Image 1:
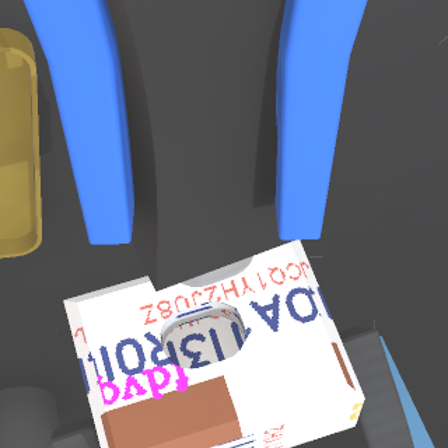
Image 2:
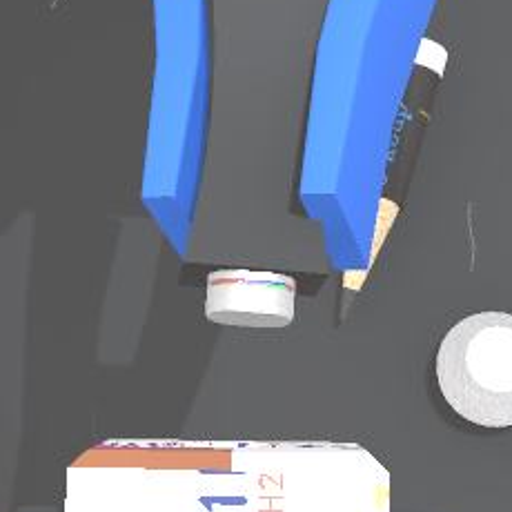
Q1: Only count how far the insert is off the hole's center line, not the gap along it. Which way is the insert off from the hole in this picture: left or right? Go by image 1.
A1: right
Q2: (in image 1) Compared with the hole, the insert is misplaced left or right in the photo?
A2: Right
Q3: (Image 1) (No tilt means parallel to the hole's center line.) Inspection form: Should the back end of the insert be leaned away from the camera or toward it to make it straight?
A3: The back end should be leaned 11° toward the camera.
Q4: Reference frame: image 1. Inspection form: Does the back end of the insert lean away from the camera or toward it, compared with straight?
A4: The back end leans 11° away from the camera.
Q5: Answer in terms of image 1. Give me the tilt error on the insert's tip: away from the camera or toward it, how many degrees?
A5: Toward the camera, 11°
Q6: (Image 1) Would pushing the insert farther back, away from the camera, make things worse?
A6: Yes
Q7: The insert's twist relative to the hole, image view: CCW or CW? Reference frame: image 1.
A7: CCW
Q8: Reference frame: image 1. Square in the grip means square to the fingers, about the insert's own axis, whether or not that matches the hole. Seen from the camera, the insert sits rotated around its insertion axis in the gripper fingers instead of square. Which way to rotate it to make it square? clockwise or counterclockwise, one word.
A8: clockwise
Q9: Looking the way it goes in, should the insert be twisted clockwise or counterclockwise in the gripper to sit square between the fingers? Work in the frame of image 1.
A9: It should be twisted clockwise in the gripper.
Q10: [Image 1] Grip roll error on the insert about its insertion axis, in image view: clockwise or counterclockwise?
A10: counterclockwise
